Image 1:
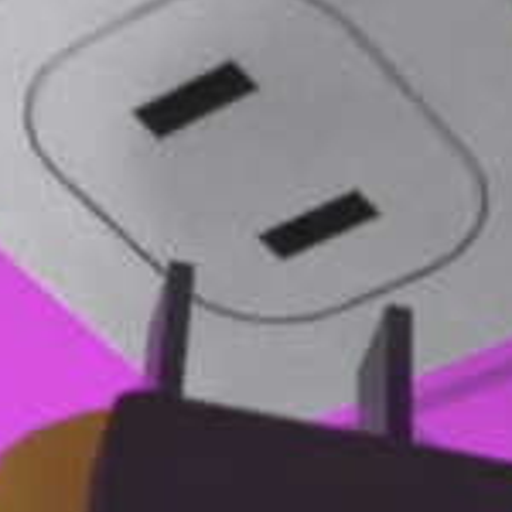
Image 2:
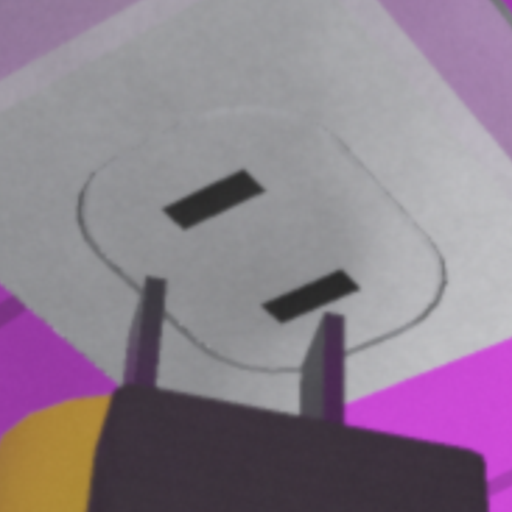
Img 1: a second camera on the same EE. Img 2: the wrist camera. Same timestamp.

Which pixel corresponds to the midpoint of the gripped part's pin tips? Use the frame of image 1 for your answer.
(278, 313)

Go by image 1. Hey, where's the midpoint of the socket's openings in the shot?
(258, 164)

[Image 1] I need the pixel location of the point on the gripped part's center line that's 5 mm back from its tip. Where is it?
(274, 380)

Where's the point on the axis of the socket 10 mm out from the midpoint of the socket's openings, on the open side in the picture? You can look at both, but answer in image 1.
(249, 287)

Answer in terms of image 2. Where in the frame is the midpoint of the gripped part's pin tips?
(235, 320)

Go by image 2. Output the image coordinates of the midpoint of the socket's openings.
(263, 249)

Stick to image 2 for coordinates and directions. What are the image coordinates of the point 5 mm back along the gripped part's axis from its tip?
(232, 374)

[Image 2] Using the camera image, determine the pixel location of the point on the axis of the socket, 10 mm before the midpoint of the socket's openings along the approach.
(258, 350)

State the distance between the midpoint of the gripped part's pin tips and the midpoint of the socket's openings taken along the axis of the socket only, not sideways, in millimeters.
9.6 mm

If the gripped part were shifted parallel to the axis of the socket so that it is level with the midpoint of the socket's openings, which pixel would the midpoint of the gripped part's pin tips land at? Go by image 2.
(241, 224)

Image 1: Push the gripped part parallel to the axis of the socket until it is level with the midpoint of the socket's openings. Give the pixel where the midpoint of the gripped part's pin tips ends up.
(284, 196)

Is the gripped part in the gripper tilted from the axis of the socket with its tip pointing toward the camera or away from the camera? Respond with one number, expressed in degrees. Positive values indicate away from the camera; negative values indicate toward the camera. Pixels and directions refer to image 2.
0

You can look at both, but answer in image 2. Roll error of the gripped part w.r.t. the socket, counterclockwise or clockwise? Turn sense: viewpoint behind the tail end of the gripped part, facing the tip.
Counterclockwise

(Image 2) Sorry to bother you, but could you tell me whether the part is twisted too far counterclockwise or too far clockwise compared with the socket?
Counterclockwise

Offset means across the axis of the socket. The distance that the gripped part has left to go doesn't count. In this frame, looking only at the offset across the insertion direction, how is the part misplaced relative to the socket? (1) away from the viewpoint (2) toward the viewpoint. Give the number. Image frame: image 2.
2

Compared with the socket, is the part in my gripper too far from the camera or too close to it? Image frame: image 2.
It's too close to the camera.
